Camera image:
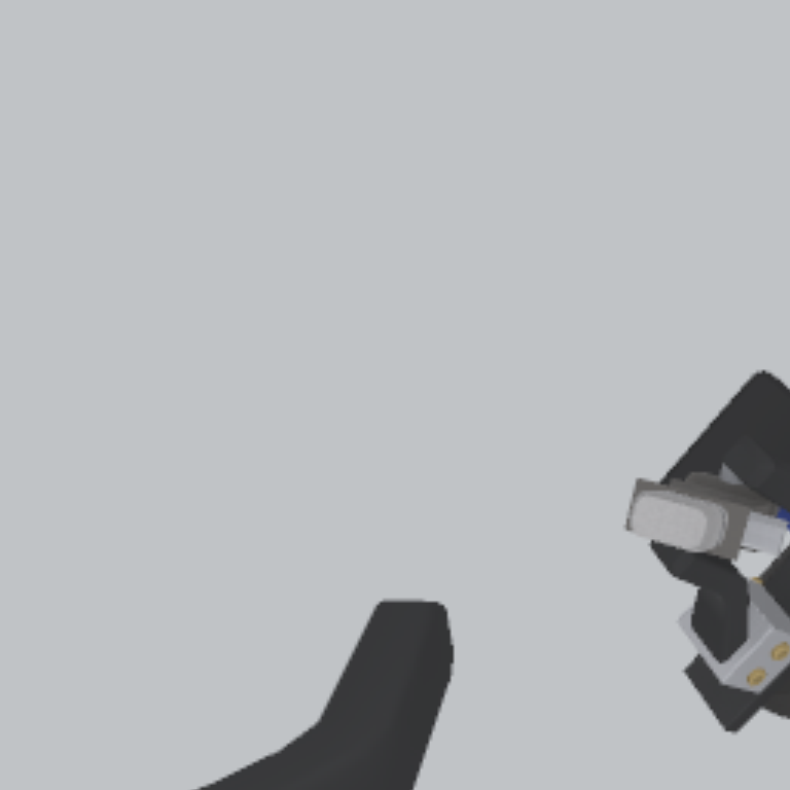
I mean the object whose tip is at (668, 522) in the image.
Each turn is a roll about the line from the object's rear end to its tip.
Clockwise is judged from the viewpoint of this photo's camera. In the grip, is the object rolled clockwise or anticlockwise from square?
Anticlockwise
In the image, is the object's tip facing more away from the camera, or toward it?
Toward
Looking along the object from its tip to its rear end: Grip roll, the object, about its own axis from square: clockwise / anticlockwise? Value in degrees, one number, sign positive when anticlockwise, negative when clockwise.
27
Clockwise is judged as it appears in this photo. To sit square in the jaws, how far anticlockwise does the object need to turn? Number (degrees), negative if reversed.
-27
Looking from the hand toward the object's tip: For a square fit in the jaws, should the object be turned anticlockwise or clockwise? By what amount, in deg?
27° anticlockwise
